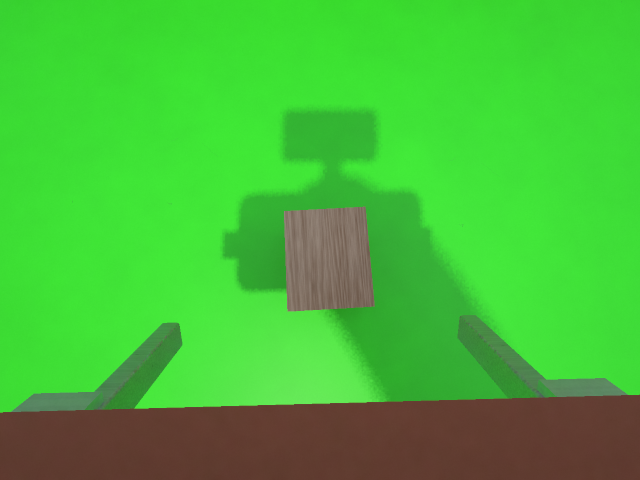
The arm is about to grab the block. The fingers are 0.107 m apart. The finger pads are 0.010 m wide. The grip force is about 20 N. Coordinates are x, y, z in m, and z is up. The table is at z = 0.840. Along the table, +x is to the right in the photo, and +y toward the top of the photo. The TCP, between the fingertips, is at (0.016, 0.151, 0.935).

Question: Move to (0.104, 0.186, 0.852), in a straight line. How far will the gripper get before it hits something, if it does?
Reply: About 0.077 m
